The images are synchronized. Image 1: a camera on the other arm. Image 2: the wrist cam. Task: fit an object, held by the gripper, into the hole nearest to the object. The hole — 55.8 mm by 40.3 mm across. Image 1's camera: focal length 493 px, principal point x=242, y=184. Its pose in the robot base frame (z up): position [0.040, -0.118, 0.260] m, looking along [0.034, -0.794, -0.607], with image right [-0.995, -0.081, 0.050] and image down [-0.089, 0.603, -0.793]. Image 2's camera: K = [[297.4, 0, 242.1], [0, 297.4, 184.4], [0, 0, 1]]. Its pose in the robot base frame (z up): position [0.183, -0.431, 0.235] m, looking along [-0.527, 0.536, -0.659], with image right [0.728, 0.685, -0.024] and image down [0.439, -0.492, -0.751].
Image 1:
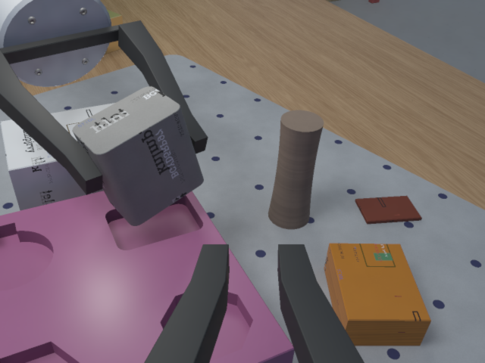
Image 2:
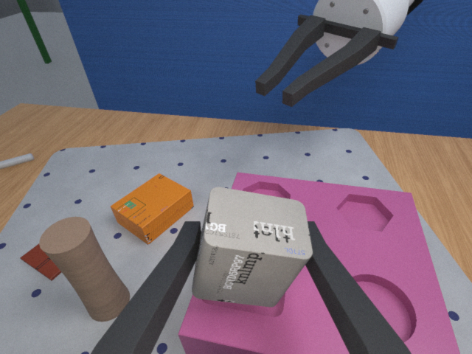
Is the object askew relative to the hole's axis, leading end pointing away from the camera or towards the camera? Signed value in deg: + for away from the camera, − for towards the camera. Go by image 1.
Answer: 4
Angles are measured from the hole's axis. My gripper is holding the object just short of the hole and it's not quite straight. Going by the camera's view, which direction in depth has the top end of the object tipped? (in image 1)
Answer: Toward the camera
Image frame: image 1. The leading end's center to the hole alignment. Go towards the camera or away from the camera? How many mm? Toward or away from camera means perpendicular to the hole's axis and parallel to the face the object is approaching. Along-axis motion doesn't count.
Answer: towards, 7.0 mm
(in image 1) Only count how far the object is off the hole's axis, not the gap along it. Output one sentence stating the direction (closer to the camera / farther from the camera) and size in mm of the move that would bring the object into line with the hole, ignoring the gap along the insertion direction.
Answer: Move it 7.0 mm closer to the camera.
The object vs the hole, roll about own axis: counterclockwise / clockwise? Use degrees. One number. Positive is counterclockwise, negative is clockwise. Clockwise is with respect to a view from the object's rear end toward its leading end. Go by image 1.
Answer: 12
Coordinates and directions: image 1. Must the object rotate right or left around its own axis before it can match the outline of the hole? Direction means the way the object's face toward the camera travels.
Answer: left
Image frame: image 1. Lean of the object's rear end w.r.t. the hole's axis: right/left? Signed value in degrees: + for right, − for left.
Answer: -14
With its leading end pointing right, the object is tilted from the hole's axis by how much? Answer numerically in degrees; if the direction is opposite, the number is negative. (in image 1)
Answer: 14
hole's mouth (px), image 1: x=154, y=219
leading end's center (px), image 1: x=156, y=189
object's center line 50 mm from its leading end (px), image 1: x=129, y=127
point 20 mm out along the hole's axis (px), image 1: x=152, y=195
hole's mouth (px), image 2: x=245, y=282
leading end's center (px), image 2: x=236, y=273
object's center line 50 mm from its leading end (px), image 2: x=256, y=228
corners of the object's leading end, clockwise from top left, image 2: x=198, y=242, x=274, y=253, x=278, y=308, x=190, y=298
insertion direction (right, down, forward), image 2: [0.02, 0.75, 0.66]
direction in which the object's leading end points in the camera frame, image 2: [-0.22, 0.69, 0.69]
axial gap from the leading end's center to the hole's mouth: 18.9 mm
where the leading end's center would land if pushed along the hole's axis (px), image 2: x=237, y=289
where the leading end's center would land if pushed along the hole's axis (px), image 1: x=157, y=212
